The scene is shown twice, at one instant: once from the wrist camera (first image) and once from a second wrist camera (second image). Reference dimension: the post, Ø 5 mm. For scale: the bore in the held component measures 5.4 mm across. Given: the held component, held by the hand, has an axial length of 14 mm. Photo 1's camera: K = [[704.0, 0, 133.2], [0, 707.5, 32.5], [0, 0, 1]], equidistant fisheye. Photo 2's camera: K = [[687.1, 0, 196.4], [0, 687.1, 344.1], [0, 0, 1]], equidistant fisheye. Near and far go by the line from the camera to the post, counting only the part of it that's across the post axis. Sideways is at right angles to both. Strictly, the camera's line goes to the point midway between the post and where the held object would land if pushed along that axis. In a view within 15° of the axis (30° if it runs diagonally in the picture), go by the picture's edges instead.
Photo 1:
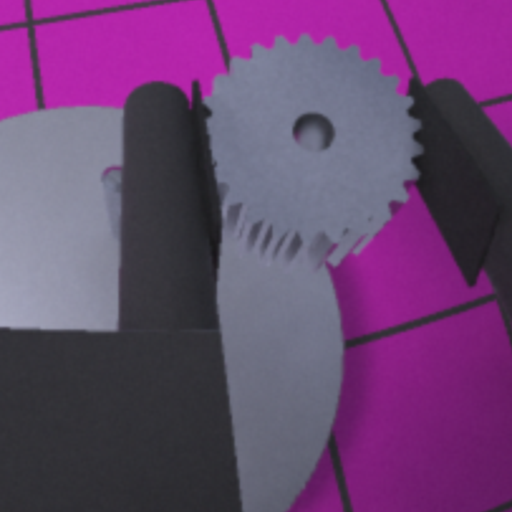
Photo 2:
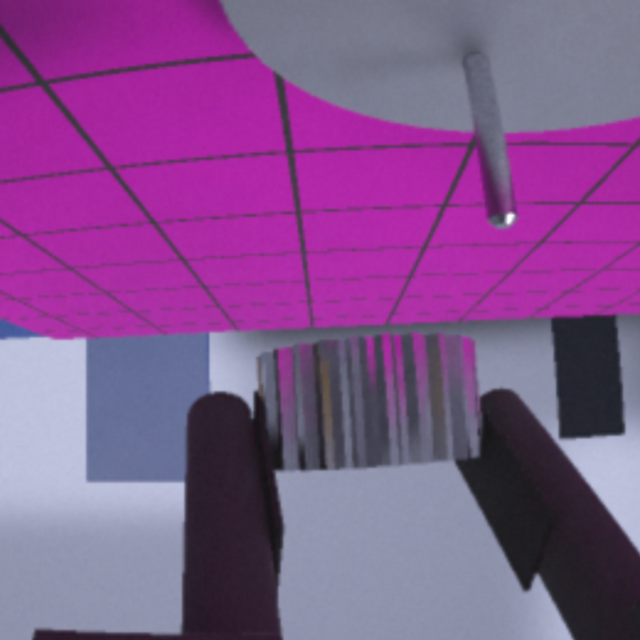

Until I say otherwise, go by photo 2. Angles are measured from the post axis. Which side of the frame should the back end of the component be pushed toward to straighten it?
Left
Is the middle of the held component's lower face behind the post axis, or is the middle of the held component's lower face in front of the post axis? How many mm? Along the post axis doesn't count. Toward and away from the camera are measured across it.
in front, 17.4 mm
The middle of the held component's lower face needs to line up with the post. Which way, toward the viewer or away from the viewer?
away
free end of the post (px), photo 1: (115, 176)
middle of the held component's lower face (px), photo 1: (295, 175)
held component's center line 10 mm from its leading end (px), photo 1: (307, 146)
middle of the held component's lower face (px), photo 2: (365, 351)
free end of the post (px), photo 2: (503, 225)
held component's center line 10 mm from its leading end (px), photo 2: (370, 428)
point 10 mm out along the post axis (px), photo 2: (510, 288)
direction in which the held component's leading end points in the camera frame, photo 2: [-0.04, -0.99, 0.15]
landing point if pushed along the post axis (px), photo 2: (355, 202)
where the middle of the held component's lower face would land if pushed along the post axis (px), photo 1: (272, 220)
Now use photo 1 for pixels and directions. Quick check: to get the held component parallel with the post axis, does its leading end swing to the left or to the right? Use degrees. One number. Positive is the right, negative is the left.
-1
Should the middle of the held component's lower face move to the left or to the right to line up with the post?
left
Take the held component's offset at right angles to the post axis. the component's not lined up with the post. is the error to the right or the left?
to the right
